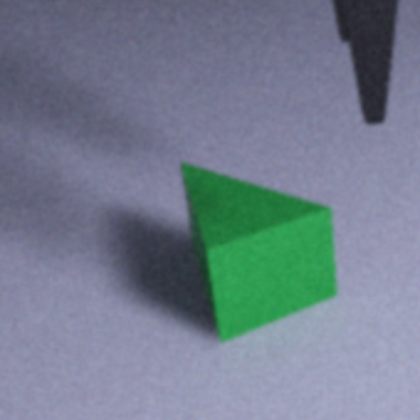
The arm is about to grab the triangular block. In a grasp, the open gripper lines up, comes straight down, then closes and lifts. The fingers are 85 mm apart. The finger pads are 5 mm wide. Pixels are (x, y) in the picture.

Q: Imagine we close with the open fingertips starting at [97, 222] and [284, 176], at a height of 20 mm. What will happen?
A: It's held firmly, and lifts cleanly.
